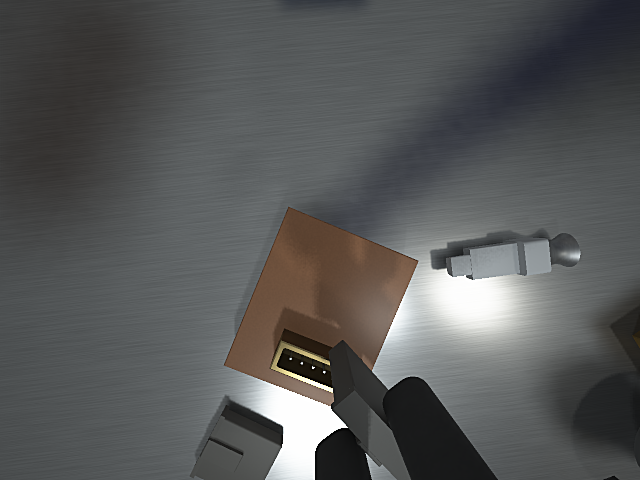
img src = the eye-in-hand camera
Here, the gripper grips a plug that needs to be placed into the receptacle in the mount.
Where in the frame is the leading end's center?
(362,374)

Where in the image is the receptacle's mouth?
(318,372)

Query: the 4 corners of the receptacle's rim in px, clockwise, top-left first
(283,347), (361,377), (353,396), (275,366)

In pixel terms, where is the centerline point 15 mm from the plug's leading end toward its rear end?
(371,403)

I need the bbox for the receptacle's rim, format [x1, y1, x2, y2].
[275, 347, 361, 396]

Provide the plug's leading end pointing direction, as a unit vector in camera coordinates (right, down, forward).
[-0.03, -0.09, 1.00]

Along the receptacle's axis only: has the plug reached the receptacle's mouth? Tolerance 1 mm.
yes

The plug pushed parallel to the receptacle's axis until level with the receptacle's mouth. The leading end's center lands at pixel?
(361,373)

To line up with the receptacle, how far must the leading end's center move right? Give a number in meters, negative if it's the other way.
-0.0143

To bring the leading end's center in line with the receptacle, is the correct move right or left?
left

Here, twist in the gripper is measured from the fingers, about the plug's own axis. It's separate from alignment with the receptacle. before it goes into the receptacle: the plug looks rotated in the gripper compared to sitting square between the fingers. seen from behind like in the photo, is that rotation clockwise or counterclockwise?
counterclockwise

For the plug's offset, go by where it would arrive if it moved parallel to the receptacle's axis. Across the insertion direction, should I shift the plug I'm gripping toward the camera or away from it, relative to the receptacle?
I should shift it toward the camera.

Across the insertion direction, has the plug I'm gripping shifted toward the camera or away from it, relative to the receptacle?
It has shifted away from the camera.

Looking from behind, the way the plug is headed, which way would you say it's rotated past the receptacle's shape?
Clockwise.

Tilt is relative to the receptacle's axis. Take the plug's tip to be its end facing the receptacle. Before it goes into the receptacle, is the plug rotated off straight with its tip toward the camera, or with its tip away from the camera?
It's rotated with its tip toward the camera.

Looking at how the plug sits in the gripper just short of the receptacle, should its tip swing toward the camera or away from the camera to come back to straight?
Its tip should swing 2° away from the camera.
